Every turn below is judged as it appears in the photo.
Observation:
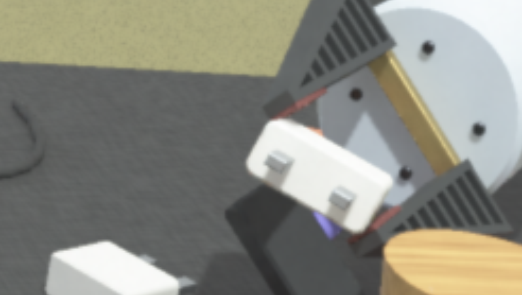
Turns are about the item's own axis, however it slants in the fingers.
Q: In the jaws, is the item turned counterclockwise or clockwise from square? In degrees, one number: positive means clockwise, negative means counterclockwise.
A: -28
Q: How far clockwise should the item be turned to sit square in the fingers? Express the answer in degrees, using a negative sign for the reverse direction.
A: +28
